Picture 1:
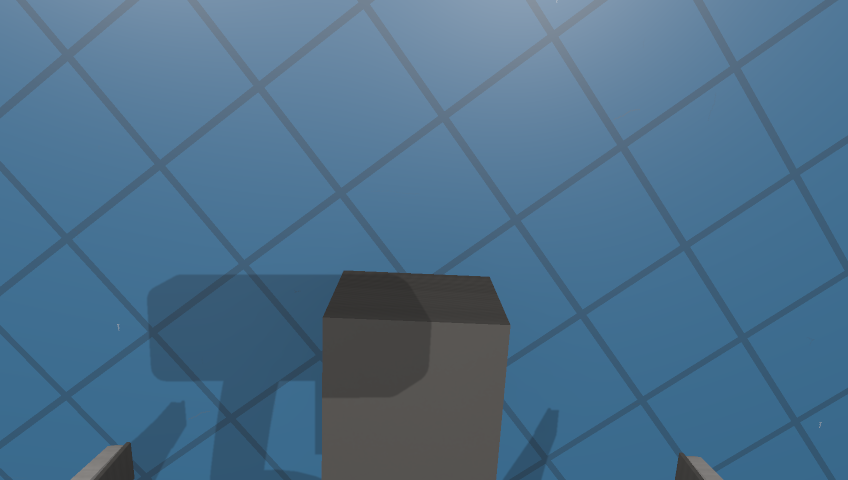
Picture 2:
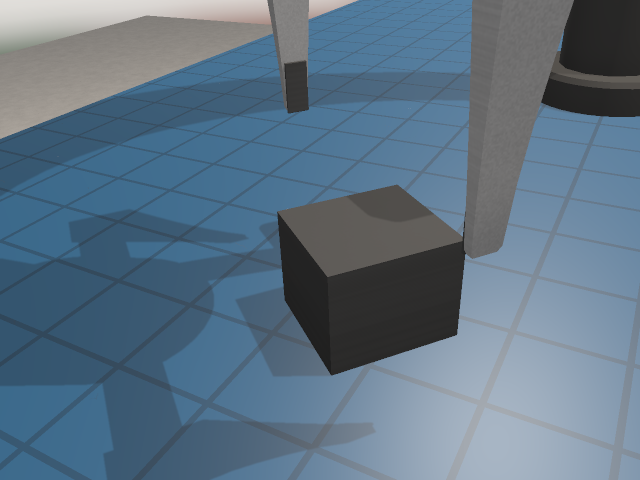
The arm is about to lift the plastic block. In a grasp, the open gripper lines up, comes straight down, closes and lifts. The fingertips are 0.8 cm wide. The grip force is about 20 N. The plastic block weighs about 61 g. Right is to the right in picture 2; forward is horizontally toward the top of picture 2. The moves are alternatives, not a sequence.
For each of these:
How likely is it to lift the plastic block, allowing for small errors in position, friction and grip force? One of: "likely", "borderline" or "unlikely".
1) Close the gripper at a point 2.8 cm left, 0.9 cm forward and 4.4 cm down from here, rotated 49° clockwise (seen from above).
unlikely
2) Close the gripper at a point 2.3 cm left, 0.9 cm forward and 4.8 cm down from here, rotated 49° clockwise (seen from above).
unlikely
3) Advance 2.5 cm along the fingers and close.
likely
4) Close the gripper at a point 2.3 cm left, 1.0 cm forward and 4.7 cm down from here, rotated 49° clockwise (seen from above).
unlikely
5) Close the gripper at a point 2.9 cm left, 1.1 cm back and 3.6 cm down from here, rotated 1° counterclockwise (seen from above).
unlikely
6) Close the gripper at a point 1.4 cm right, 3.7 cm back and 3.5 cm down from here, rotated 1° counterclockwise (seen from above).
unlikely
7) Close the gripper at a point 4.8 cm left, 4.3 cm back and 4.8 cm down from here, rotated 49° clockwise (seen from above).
unlikely
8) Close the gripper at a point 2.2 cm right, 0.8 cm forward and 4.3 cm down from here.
borderline
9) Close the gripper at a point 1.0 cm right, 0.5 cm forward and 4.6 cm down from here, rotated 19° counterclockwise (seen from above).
likely
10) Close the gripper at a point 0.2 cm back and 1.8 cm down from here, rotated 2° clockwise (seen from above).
unlikely
